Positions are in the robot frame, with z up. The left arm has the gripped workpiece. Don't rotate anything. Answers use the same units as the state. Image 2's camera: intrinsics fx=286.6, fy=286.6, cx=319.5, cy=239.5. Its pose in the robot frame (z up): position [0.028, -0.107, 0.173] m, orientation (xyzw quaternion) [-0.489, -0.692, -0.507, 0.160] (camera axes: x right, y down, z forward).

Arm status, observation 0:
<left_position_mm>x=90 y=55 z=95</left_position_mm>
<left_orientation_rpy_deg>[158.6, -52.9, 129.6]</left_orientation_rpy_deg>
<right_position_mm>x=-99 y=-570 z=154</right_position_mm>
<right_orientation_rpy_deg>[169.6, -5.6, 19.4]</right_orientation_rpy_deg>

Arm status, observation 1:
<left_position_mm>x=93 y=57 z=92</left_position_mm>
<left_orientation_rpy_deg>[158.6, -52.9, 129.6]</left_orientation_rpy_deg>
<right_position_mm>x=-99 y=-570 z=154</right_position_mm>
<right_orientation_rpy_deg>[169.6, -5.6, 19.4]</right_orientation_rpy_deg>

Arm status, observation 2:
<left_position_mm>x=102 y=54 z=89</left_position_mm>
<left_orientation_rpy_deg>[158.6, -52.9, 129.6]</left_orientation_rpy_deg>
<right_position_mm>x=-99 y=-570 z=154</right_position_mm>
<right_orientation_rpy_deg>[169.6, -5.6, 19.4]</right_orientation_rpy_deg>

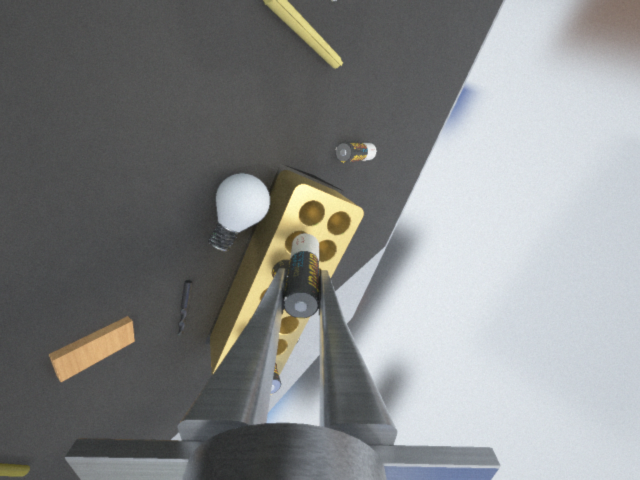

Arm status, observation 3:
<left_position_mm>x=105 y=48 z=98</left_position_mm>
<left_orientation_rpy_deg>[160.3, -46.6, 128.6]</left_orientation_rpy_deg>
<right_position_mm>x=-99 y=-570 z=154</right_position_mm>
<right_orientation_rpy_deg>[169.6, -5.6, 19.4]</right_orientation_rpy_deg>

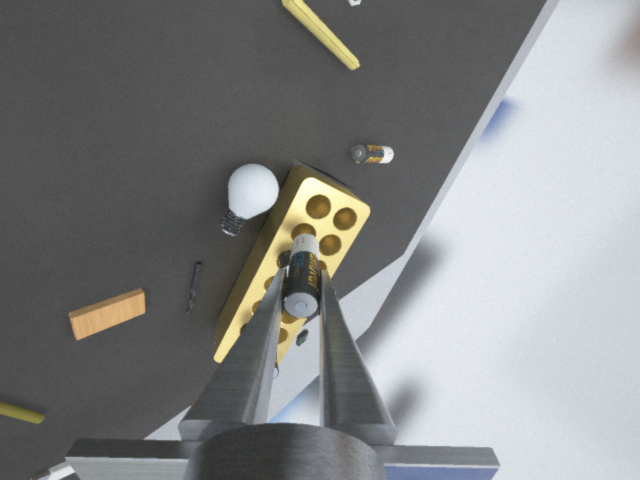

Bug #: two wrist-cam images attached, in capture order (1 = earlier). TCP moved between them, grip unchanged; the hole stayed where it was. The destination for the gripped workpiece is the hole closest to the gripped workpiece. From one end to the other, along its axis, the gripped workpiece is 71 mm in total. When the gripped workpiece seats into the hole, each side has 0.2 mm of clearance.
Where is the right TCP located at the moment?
x=-99 y=-570 z=154
